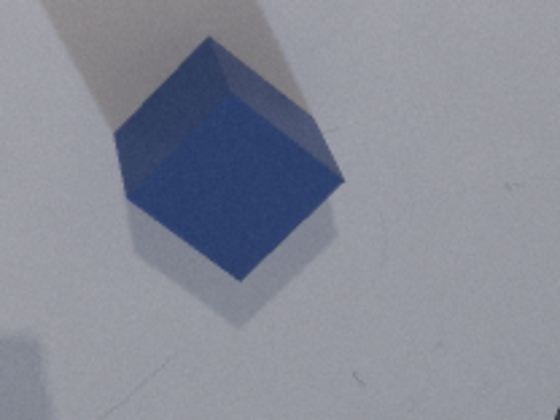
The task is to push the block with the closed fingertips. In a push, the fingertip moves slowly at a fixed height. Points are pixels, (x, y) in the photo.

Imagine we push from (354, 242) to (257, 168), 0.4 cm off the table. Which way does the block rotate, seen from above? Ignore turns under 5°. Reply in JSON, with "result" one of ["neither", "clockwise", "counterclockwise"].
{"result": "neither"}
